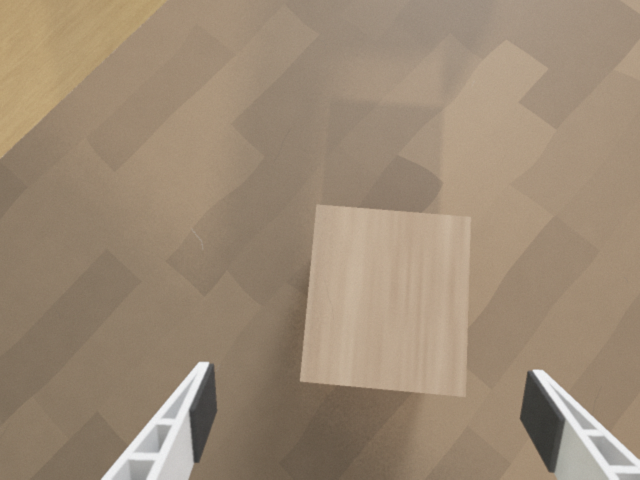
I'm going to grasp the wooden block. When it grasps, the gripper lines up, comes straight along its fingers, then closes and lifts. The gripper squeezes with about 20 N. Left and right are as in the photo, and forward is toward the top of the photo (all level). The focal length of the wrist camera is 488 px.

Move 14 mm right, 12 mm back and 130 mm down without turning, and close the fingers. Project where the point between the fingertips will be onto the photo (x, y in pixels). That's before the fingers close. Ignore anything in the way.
[377, 389]

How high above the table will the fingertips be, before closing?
9 mm

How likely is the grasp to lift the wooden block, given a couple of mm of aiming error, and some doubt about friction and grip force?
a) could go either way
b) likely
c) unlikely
c
